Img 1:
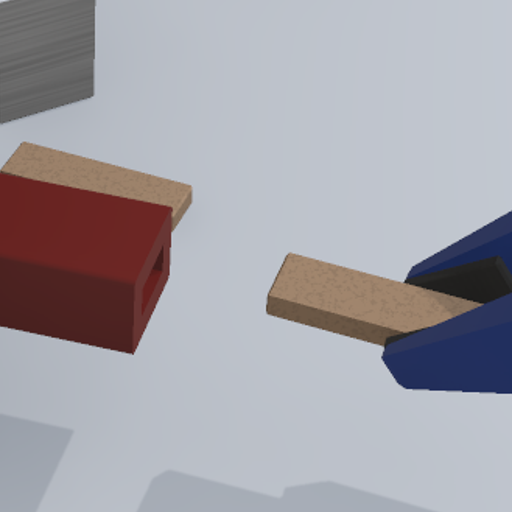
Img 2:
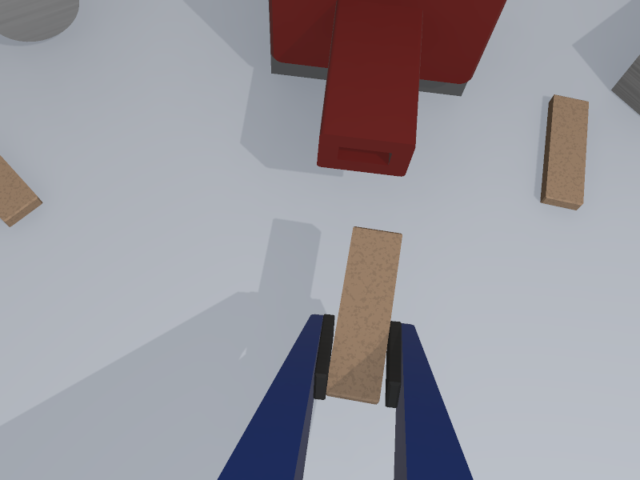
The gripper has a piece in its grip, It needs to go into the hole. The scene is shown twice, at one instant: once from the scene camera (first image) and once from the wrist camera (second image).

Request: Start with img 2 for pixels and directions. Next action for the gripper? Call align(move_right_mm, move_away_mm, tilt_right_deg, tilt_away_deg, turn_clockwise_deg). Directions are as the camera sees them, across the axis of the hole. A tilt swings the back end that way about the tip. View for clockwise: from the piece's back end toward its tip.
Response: align(-4.6, 0.6, 4, -1, 4)
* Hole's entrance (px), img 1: (152, 280)
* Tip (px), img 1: (276, 282)
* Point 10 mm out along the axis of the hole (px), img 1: (211, 292)
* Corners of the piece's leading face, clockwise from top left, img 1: (286, 255), (284, 270), (265, 310), (267, 294)
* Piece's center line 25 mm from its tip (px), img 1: (424, 322)
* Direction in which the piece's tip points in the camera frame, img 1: [-0.94, -0.26, 0.23]
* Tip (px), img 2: (377, 232)
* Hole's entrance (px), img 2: (364, 156)
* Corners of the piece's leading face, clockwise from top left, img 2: (355, 226), (400, 233), (399, 239), (354, 232)
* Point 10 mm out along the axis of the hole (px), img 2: (360, 193)
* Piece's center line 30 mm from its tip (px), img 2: (356, 365)
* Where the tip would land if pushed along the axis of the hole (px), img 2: (383, 156)
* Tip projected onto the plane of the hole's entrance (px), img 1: (160, 259)

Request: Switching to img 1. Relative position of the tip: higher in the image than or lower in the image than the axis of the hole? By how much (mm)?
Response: Higher, 3.6 mm

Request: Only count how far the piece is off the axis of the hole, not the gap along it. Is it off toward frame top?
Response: Yes
